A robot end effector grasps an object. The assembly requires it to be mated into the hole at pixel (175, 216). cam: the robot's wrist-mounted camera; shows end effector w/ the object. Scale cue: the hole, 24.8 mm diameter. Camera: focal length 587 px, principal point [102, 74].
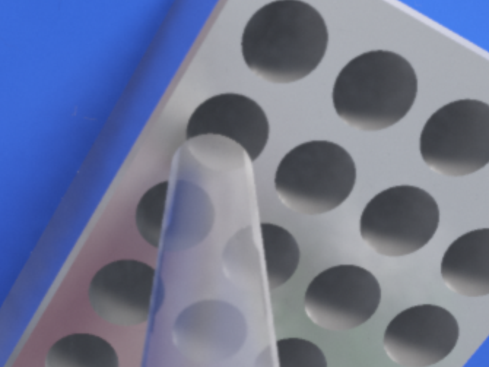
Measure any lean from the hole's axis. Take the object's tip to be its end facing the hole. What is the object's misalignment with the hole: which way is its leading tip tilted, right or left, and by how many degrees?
Right, 10 degrees
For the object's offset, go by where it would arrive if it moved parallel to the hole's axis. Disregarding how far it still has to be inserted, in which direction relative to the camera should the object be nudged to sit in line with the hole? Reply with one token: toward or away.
away
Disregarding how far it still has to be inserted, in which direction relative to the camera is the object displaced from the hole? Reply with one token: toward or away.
toward
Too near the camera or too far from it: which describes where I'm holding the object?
Too near the camera.
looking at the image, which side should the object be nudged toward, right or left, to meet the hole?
left
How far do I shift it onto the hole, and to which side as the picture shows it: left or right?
15 mm to the left
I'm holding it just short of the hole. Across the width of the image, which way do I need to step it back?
To the left.
